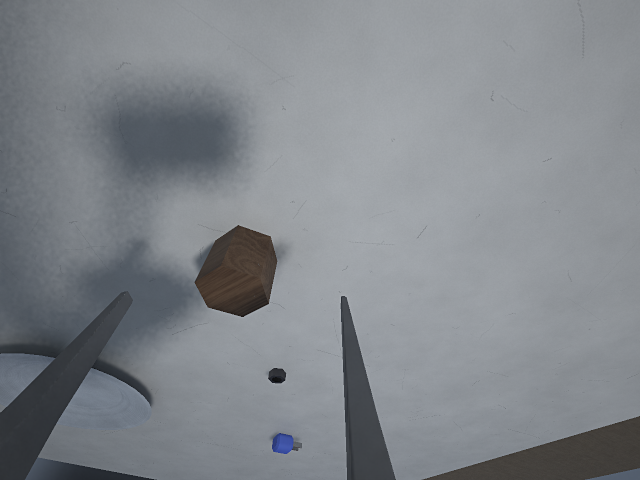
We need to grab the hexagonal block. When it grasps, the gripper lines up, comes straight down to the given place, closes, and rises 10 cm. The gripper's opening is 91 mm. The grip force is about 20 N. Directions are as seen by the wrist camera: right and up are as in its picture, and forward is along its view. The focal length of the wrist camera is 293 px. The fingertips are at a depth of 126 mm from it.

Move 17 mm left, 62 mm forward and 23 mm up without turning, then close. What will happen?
It slips out as the fingers close.

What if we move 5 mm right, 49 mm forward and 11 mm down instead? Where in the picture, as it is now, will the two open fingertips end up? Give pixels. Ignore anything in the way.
(192, 299) and (344, 302)

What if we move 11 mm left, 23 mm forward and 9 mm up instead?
(137, 268) and (315, 272)

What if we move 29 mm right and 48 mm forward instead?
(230, 280) and (383, 283)

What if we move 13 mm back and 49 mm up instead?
(109, 175) and (343, 178)

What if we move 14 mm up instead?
(130, 263) and (340, 267)

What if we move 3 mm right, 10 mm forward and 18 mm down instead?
(150, 331) and (345, 335)

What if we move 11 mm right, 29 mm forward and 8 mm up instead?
(185, 270) and (357, 274)

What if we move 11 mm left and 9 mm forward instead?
(119, 292) and (315, 296)
